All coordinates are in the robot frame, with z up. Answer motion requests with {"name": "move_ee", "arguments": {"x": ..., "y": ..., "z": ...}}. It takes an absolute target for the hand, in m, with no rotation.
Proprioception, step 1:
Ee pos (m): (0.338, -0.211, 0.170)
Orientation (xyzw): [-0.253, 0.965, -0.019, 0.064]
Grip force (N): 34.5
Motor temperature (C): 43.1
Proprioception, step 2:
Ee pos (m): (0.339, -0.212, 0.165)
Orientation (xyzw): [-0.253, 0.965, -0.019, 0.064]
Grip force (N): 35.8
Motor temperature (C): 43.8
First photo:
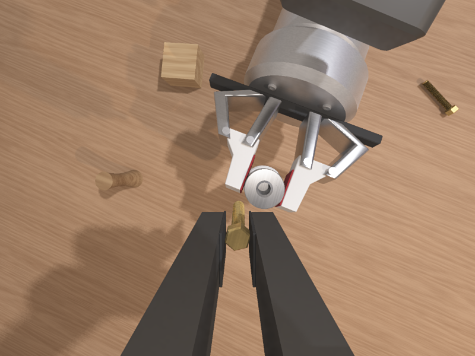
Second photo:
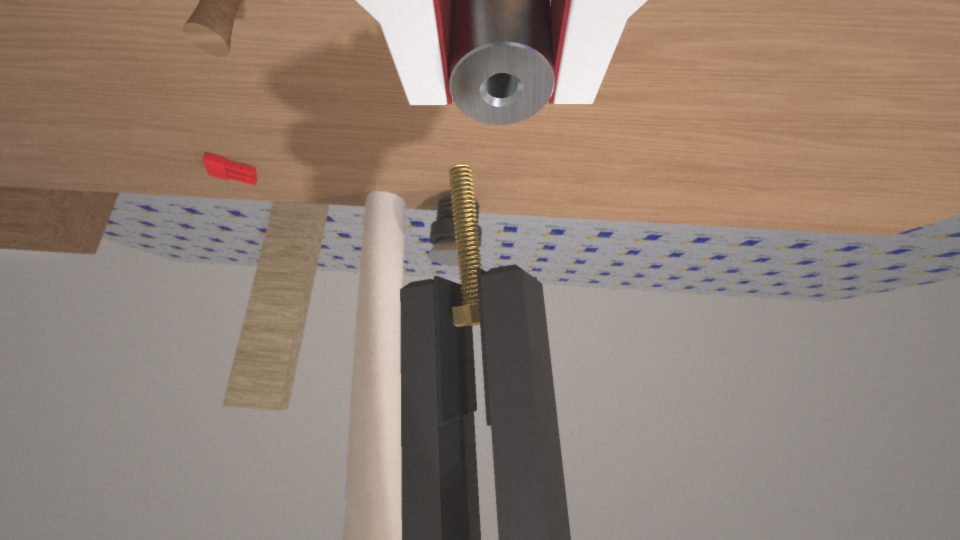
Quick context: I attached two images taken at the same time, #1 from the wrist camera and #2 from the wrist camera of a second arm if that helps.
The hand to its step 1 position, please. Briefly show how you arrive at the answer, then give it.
Now at (0.339, -0.212, 0.165)
Move by (-0.001, 0.001, 0.005)
x: 0.339 - 0.001 = 0.338
y: -0.212 + 0.001 = -0.211
z: 0.165 + 0.005 = 0.170
So: {"name": "move_ee", "arguments": {"x": 0.338, "y": -0.211, "z": 0.170}}
